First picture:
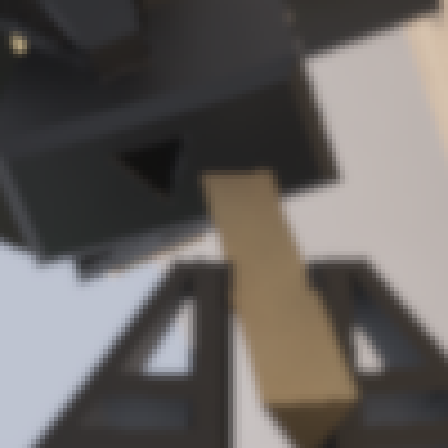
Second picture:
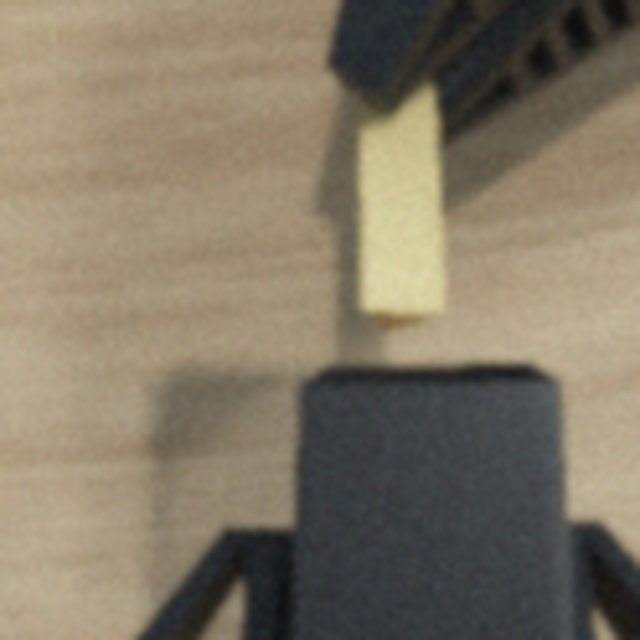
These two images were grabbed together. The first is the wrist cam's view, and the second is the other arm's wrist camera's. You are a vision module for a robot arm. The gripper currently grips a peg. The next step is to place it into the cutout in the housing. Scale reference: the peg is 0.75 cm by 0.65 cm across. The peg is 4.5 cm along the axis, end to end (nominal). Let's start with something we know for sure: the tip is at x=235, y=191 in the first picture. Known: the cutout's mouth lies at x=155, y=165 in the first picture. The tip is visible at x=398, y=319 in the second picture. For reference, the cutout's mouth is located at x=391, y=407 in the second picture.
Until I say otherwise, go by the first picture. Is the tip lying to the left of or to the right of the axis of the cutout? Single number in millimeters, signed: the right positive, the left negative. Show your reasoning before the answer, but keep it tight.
Tip at x=235, y=191, cutout at x=155, y=165
Gap along the axis ≈ 10.3 mm
Pushed straight in, it lands at x=231, y=153
Its miss has a component of 76.0 px to the right
Scale that way ≈ 8.45 px/mm
Offset = 76.0 / 8.45 = 9.0 mm
=> 9.0
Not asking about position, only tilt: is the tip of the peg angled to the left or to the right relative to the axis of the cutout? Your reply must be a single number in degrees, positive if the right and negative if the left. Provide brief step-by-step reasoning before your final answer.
Tip at x=235, y=191
30 mm back along its center line: x=277, y=326
If it were straight, that would be at x=250, y=335
The difference has a component of 27.1 px to the right
At about 11.47 px/mm, that's 27.1 / 11.47 = 2.4 mm
Its tail end leans asin(2.4 / 30) = 5° that way, so its tip points to the left
=> -5
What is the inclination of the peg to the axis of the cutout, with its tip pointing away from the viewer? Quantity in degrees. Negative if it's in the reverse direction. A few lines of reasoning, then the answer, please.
If it were straight, the peg would be seen about 27° from end-on
It's seen about 26° from end-on
Its tail end leans 27 - 26 = 1° toward the viewer, so its tip points away from the viewer
=> 1
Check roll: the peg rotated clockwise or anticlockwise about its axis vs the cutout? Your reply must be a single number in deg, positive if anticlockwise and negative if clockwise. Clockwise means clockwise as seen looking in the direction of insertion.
-20
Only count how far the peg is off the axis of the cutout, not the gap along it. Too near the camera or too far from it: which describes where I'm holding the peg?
Too near the camera.
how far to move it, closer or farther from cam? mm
farther, 1.2 mm
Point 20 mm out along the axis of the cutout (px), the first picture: x=152, y=244
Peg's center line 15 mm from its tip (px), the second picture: x=394, y=177
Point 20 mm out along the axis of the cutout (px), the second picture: x=388, y=191
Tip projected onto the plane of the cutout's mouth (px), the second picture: x=399, y=425
